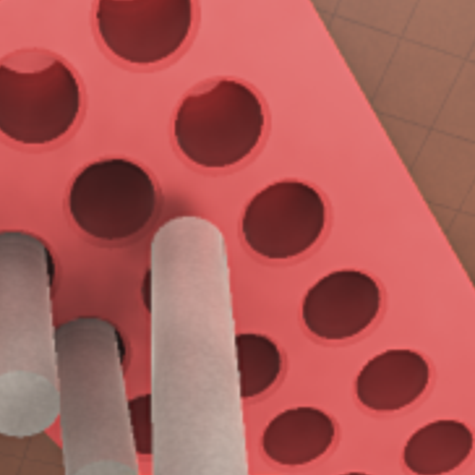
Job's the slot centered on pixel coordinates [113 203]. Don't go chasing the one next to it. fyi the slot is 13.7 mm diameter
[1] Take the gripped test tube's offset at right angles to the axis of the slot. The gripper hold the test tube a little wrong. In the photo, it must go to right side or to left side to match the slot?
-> Left side

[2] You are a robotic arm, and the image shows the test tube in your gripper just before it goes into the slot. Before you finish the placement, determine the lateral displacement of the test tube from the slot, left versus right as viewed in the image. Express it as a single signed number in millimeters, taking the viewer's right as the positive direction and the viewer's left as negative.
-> +9.5 mm

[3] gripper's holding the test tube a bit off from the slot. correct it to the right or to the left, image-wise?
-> to the left

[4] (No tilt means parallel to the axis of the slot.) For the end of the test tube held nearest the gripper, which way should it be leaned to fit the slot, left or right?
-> right

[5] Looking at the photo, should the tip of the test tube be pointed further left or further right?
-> It should be pointed further left.

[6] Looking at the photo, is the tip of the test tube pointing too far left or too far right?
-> It's pointing too far right.

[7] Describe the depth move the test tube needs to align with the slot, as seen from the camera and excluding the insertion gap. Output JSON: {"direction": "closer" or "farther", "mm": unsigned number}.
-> {"direction": "closer", "mm": 2.9}

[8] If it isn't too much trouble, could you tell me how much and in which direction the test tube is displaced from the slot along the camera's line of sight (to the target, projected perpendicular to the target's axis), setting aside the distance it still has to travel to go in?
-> 2.9 mm away from the camera

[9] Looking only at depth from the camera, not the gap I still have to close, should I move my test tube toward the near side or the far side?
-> Toward the near side.
